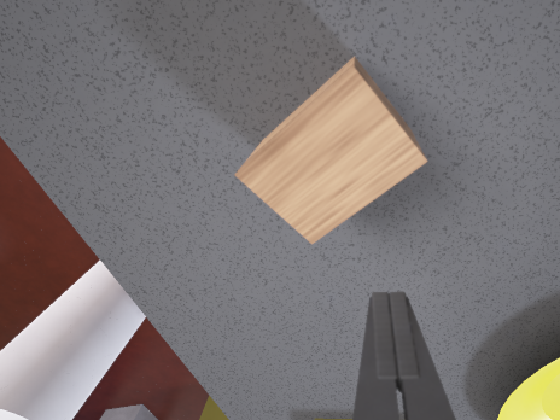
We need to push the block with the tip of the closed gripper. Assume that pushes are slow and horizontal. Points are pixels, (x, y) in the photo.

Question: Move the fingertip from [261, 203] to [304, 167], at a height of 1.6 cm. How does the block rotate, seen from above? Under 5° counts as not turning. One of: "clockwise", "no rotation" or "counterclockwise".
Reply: no rotation
